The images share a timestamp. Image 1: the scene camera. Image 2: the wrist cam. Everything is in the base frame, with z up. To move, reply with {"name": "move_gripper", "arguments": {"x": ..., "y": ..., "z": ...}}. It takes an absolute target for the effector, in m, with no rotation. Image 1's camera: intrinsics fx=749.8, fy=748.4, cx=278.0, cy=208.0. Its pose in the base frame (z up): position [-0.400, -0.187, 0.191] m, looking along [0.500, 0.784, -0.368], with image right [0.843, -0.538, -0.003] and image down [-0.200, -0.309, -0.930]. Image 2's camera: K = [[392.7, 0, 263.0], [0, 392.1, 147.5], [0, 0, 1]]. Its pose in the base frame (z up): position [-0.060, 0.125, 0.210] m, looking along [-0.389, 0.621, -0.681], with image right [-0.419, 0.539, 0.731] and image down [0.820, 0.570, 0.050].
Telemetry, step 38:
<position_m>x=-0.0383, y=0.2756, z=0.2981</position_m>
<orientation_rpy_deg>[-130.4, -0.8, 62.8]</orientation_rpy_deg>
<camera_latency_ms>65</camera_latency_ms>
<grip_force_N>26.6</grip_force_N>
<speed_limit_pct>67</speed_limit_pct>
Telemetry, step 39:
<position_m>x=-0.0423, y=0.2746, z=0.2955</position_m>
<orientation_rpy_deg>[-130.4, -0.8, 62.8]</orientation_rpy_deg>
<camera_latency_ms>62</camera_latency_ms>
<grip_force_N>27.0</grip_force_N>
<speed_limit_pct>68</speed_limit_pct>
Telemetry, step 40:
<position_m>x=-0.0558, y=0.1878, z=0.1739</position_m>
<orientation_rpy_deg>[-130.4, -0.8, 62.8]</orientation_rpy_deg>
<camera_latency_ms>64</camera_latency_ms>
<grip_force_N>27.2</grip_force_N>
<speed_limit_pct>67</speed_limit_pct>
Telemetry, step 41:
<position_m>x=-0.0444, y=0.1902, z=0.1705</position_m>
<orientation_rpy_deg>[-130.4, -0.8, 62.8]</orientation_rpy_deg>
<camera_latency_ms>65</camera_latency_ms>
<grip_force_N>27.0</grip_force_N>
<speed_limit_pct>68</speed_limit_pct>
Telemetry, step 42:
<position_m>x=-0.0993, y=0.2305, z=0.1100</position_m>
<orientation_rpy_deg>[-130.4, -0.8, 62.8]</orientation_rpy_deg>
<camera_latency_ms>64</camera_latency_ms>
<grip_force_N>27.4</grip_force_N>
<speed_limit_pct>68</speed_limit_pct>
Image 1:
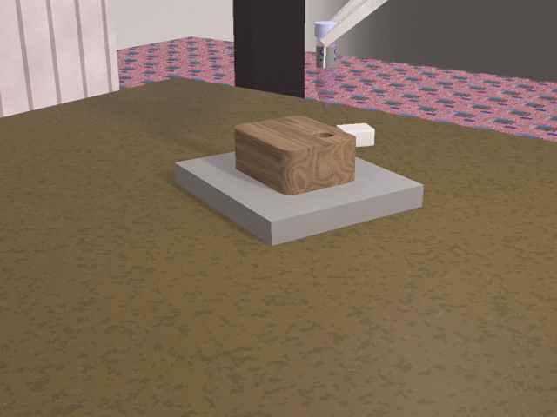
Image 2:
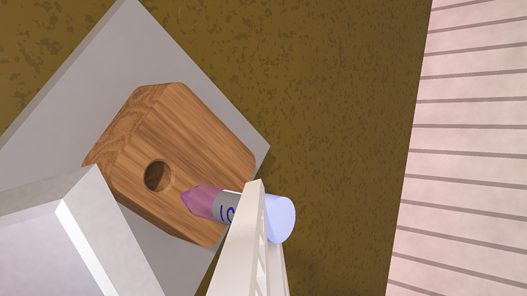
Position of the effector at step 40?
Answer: x=-0.0558, y=0.1878, z=0.1739
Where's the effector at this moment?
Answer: x=-0.0993, y=0.2305, z=0.1100
